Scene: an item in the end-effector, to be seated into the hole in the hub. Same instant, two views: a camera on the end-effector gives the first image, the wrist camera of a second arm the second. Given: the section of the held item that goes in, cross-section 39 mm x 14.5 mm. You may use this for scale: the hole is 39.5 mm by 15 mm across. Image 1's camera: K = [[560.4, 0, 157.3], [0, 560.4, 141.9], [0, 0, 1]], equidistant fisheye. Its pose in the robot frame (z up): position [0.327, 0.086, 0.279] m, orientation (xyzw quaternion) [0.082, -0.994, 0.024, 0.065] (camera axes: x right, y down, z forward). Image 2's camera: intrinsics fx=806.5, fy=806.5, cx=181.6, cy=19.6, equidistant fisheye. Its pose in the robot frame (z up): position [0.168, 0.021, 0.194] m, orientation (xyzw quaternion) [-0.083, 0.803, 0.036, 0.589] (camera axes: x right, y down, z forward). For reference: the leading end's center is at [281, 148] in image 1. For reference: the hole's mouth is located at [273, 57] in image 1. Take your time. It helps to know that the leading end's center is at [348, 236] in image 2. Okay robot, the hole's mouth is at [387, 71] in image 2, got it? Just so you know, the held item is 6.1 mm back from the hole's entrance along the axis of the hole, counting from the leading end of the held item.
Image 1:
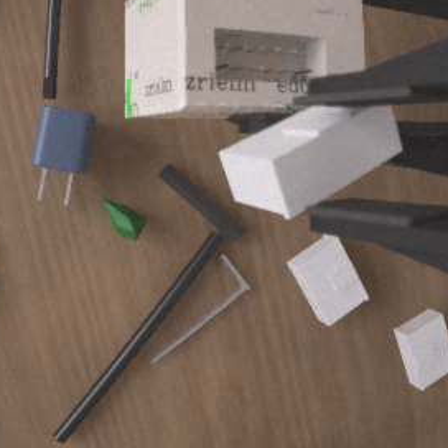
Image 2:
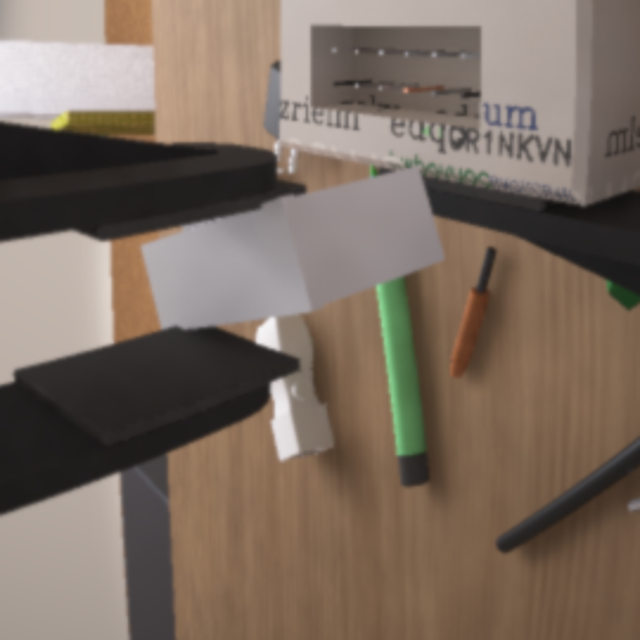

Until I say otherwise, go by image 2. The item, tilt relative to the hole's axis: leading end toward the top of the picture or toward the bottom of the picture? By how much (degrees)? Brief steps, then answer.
Leading end at [348, 236]
20 mm back along its center line: [252, 264]
If it were straight, that would be at [249, 256]
The difference has a component of 7.5 px toward the bottom of the picture
At about 6.54 px/mm, that's 7.5 / 6.54 = 1.1 mm
Its tail end leans asin(1.1 / 20) = 3° that way, so its leading end points toward the top of the picture
Answer: Up, 3 deg

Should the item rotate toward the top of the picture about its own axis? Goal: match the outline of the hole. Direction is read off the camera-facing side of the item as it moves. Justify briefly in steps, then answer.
Across its leading end, its midline runs from [337, 194] to [360, 278]
Matched to the hole, that would run from [348, 194] to [348, 277]
So it's rolled about 22° toward the top of the picture
Answer: No

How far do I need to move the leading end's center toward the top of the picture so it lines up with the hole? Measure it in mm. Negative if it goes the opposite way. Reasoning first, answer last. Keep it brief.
Leading end at [348, 236], hole at [387, 71]
Gap along the axis ≈ 6.1 mm
Pushed straight in, it lands at [375, 230]
Its miss has a component of 155.8 px toward the bottom of the picture
Scale that way ≈ 6.0 px/mm
Offset = 155.8 / 6.0 = 26.0 mm
Answer: 26.0

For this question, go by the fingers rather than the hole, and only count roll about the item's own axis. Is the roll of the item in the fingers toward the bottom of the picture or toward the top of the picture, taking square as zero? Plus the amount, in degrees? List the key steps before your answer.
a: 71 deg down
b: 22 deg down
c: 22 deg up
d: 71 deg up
Across its leading end, its midline runs from [337, 194] to [360, 278]
Square in the fingers, that would run from [348, 194] to [348, 277]
So it's rolled about 22° toward the top of the picture
Answer: c

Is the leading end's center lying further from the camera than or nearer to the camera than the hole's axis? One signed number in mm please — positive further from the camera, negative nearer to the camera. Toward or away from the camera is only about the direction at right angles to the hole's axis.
7.7

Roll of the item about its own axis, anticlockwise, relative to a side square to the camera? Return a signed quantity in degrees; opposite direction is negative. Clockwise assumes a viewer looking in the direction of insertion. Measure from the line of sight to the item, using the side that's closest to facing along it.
-1
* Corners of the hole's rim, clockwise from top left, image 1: [214, 27], [325, 38], [326, 85], [215, 79]
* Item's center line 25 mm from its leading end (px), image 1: [338, 154]
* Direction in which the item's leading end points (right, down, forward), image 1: [-0.38, -0.05, 0.92]
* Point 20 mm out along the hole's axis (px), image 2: [291, 77]
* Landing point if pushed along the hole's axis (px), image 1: [270, 148]

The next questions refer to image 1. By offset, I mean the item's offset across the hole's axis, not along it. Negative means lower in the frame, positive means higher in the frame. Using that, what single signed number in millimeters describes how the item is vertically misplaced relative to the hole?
-26.6 mm

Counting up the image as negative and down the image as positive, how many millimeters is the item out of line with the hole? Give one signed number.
+26.6 mm
